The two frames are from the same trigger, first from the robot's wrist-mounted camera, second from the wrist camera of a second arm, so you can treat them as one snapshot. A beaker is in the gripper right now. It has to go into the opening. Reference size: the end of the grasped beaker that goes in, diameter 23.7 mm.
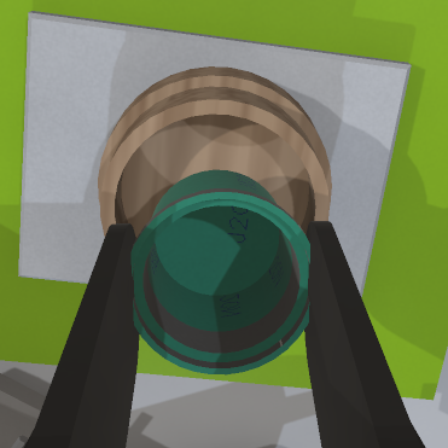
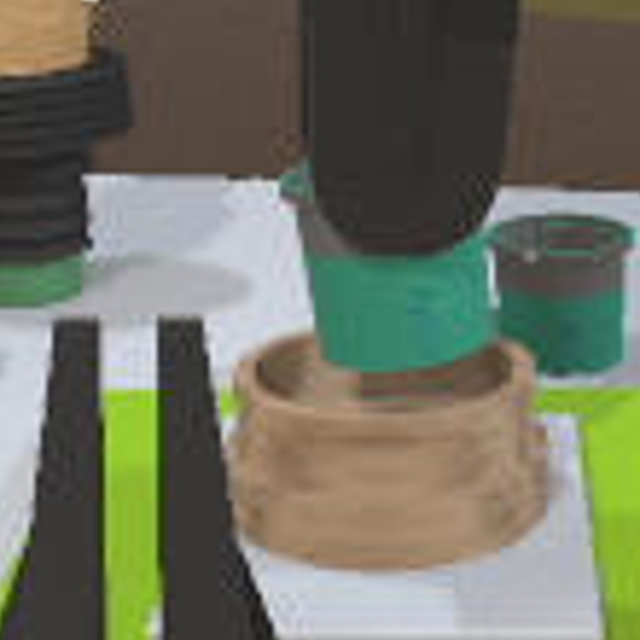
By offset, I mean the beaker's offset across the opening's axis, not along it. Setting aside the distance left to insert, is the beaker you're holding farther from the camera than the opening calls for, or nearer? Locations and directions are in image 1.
Farther

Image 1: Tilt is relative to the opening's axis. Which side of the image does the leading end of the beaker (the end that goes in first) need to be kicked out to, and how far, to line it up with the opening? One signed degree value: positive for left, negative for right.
-2°

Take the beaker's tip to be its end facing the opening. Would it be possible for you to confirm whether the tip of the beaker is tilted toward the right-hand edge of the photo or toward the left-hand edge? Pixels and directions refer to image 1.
It is tilted toward the left-hand edge.

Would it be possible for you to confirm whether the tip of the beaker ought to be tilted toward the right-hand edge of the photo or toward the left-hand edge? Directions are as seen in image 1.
It ought to be tilted toward the right-hand edge.

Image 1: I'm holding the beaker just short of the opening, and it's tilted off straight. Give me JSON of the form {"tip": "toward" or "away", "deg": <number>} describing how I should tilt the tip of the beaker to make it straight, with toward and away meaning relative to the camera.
{"tip": "toward", "deg": 6}

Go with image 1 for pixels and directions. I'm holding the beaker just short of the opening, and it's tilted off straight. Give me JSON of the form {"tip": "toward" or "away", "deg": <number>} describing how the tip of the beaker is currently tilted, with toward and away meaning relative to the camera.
{"tip": "away", "deg": 6}
